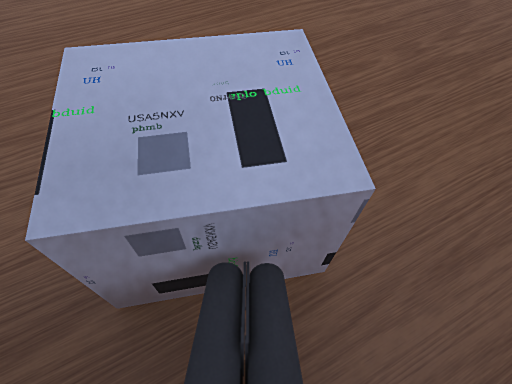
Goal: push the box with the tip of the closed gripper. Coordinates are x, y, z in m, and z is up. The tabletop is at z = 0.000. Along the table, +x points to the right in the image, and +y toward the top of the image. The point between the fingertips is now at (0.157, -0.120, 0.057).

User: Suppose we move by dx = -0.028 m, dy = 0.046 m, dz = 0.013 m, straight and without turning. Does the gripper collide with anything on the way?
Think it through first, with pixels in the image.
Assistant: Path of the gripper's tip: (246, 285) to (181, 168)
Height above the table: 0.057 m to 0.070 m
After 0.010 m, a finger hits the box at (208, 240).
Answer: Yes
